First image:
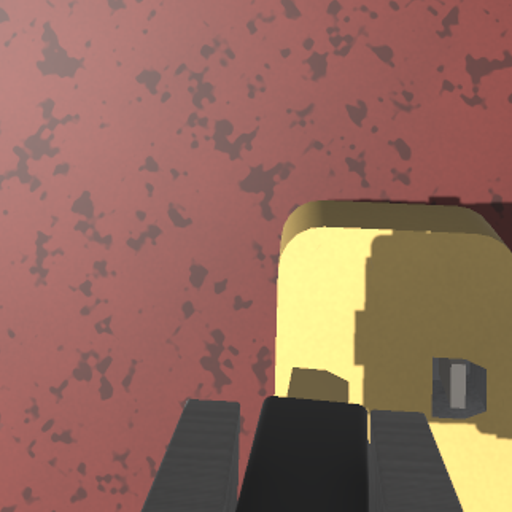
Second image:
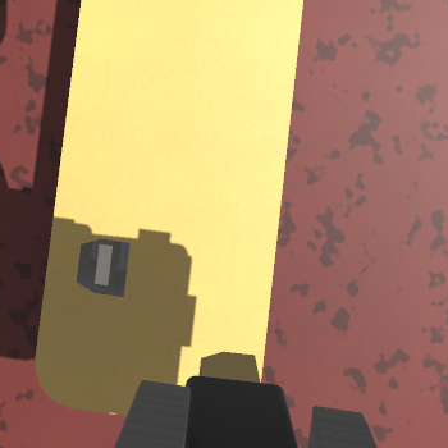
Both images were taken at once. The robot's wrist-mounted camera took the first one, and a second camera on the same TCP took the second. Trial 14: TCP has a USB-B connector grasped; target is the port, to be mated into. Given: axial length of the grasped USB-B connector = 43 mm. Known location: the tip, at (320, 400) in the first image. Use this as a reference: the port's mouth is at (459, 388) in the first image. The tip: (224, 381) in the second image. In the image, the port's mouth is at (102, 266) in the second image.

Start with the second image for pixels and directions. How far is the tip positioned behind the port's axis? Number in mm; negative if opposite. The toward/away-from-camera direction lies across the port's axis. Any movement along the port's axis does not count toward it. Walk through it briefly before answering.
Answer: The second image: tip at (224, 381), port at (102, 266)
The first image: tip at (320, 400), port at (459, 388)
Let g be the gap along the axis, d the offset away from the second image's camera, and s the offset to the right in the second image
s ≈ 22.0 mm
In the second image it looks 4.7 mm out along the axis: 0.36 g + 0.91 d - 0.21 s = 4.7
In the first image it looks -4.1 mm out along the axis: 0.45 g - 0.76 d - 0.47 s = -4.1
Solving: g = 18.7 mm, d = 2.9 mm
=> 2.9
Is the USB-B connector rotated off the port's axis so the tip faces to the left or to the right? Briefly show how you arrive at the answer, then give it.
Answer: Tip at (224, 381)
10 mm back along its center line: (229, 421)
If it were straight, that would be at (223, 420)
The difference has a component of 6.0 px to the right
At about 8.18 px/mm, that's 6.0 / 8.18 = 0.7 mm
Its tail end leans asin(0.7 / 10) = 4° that way, so its tip points to the left
=> Left
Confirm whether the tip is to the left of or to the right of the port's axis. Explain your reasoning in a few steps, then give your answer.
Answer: Tip at (224, 381), port at (102, 266)
Gap along the axis ≈ 18.8 mm
Pushed straight in, it lands at (227, 324)
Its miss has a component of 135.8 px to the right
Scale that way ≈ 6.17 px/mm
Offset = 135.8 / 6.17 = 22.0 mm
=> Right
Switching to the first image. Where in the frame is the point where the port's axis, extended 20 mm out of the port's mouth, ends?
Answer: (489, 466)
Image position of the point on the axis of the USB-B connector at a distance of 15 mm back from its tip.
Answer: (312, 468)
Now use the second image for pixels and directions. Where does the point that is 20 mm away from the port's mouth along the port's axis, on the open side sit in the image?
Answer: (76, 315)
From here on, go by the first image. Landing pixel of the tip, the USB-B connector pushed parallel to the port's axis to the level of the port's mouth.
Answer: (317, 338)
